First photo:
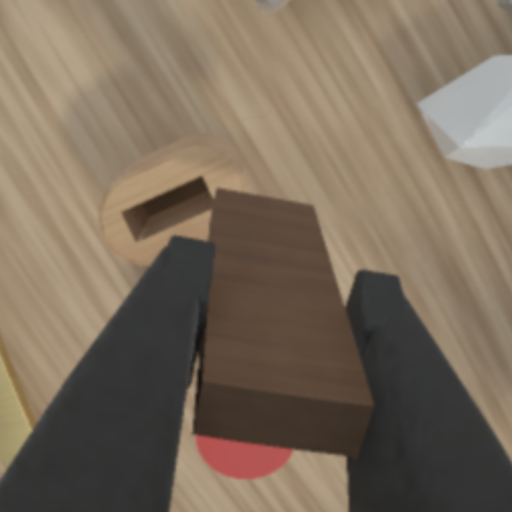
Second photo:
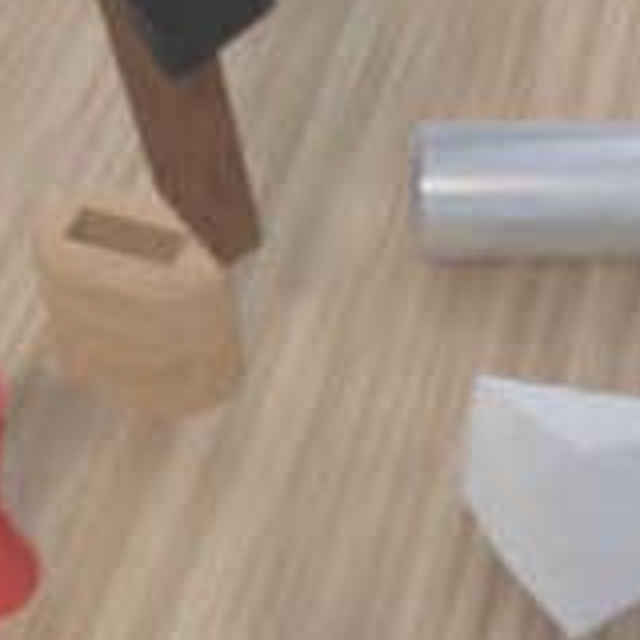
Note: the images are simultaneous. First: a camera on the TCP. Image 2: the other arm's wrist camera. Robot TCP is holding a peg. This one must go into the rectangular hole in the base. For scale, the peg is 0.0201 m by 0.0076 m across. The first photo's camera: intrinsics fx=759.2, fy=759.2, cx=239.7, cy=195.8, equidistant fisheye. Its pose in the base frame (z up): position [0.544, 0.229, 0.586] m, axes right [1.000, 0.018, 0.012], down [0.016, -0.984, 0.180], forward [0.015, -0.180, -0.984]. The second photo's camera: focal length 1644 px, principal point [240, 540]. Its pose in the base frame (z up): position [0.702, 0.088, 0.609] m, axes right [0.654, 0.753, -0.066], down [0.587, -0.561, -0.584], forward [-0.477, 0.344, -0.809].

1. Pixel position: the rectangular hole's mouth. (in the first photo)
[168, 209]

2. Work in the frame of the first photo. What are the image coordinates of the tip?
[261, 213]

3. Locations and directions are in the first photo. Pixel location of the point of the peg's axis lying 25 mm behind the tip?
[266, 261]

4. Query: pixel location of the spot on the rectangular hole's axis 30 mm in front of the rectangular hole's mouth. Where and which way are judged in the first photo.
[155, 241]

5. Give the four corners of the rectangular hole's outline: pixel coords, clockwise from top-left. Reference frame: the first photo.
[120, 211], [202, 175], [217, 206], [135, 243]

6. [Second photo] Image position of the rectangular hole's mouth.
[126, 236]

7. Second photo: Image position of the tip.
[209, 217]

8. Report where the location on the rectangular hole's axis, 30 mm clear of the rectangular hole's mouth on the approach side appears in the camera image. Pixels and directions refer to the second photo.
[101, 89]

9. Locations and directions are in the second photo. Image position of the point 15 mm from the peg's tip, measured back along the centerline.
[190, 148]

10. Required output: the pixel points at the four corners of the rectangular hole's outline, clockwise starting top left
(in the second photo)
[82, 206], [192, 234], [171, 267], [60, 237]

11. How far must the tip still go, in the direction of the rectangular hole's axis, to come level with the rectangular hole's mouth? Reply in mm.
15.7 mm

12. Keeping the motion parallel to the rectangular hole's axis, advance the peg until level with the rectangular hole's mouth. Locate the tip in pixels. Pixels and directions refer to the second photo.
[217, 290]

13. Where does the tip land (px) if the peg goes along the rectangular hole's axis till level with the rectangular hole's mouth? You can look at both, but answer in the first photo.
[258, 199]

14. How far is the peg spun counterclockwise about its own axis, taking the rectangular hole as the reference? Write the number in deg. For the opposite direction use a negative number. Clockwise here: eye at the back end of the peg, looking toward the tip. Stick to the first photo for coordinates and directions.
-35

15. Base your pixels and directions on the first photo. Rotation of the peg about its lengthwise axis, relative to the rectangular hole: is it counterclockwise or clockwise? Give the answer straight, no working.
Clockwise

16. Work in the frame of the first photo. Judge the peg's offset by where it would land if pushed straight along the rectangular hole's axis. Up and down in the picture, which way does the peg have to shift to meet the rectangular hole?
Down

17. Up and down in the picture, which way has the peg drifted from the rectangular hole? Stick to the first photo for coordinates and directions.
Up

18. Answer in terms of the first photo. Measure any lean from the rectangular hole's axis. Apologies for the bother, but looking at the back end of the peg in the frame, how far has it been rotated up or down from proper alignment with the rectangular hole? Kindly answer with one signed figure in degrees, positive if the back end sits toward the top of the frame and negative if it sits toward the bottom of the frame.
-8°

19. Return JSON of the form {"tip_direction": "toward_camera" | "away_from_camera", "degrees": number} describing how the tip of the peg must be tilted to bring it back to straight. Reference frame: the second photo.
{"tip_direction": "toward_camera", "degrees": 4}
